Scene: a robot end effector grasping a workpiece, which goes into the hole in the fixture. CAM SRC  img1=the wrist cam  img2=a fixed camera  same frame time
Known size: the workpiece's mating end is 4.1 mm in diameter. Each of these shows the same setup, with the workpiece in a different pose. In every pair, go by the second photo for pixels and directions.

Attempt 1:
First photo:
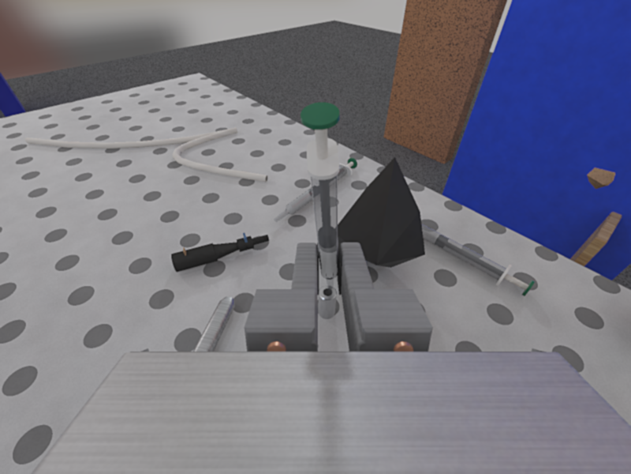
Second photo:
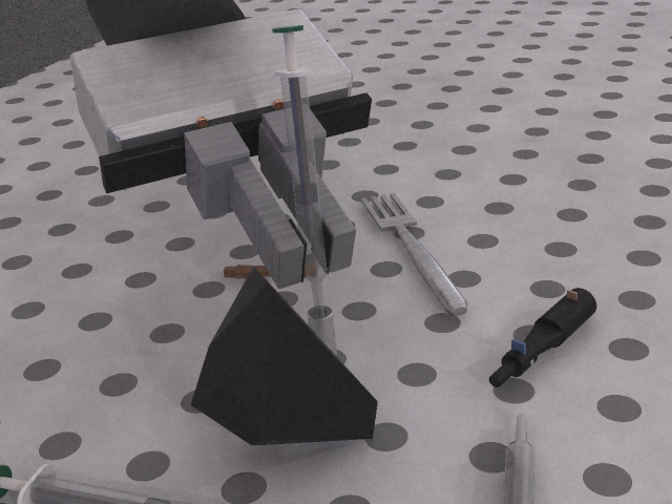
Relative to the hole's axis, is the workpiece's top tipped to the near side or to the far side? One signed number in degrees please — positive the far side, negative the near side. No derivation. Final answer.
11
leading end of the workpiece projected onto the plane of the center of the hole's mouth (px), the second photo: (320, 317)
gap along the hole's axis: 0 mm

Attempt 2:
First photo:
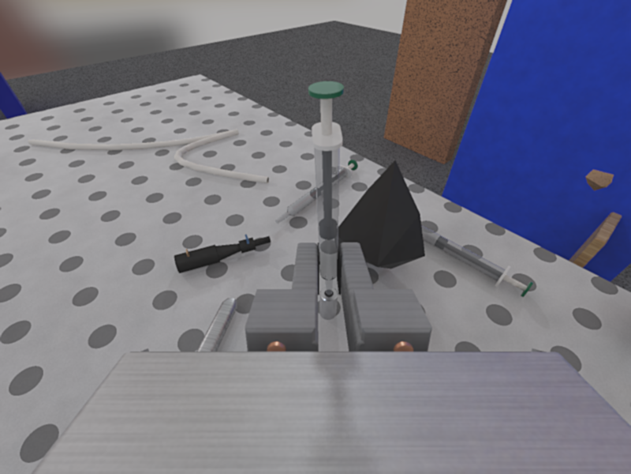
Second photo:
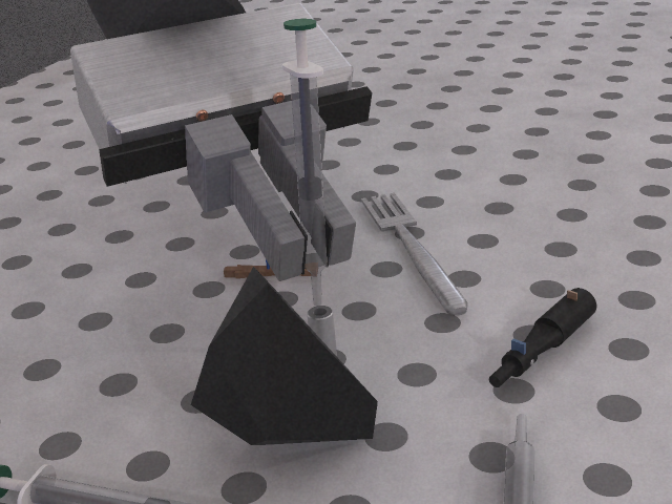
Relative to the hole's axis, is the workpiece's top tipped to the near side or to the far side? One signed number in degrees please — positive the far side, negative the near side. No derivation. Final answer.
1
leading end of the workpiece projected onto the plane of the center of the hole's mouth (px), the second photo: (318, 310)
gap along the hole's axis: 3 mm
